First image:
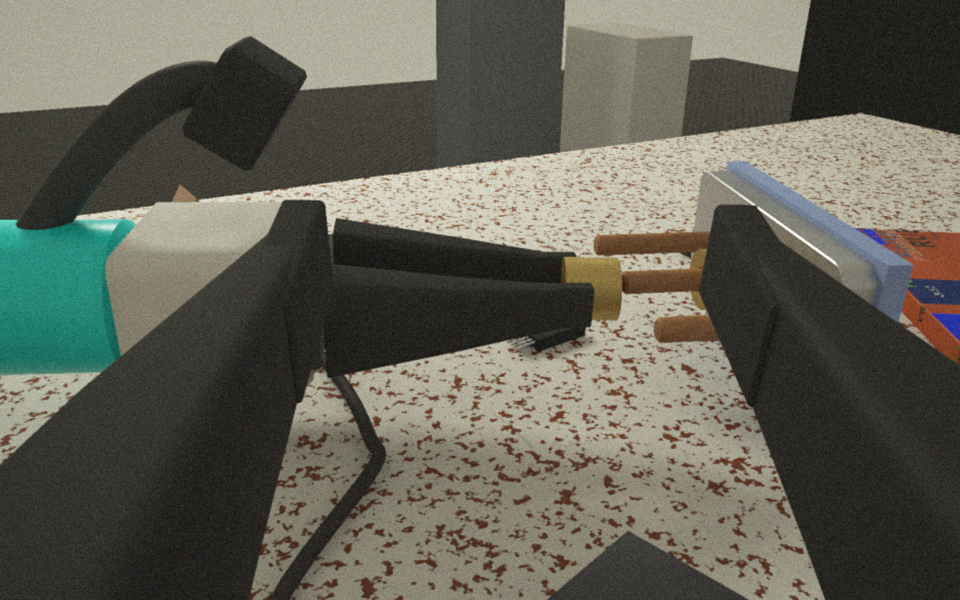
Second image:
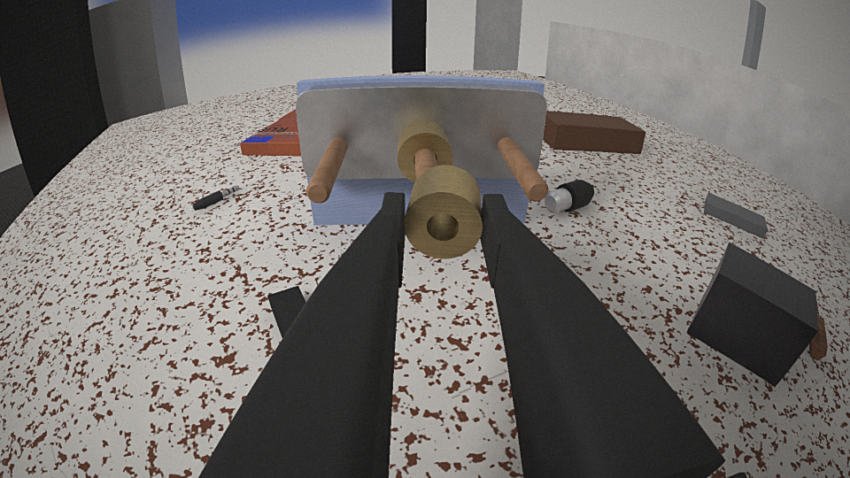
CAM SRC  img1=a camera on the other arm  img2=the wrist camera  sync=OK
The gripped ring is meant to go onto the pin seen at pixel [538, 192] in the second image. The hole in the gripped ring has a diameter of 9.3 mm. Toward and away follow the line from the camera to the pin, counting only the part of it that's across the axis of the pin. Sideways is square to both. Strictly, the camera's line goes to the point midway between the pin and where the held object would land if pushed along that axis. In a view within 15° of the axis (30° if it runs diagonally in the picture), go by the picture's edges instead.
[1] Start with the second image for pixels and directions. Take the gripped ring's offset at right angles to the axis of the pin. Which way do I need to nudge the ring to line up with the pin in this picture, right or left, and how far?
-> Right, 29 mm
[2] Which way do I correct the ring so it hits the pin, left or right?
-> right
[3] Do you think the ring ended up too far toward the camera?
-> Yes
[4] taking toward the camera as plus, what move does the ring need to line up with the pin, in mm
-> -15 mm
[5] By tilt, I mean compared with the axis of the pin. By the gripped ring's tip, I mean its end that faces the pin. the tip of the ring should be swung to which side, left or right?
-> left
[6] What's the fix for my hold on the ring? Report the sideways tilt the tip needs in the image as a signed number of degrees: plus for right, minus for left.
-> -7.7°
